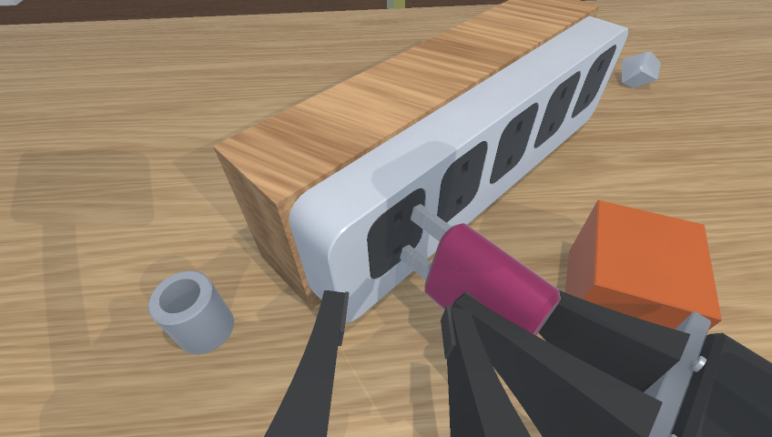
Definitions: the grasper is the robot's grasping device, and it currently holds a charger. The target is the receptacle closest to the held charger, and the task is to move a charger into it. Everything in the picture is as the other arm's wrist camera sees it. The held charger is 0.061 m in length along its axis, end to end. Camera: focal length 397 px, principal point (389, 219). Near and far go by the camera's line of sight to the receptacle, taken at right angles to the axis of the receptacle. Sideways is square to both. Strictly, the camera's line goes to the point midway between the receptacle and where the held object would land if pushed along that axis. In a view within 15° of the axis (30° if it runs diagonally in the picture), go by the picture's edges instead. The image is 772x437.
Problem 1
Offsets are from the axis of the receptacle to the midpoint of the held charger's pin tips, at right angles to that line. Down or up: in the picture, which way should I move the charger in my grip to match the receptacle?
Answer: down

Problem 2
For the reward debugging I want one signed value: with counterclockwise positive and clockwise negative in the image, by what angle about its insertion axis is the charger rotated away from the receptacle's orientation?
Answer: -15°
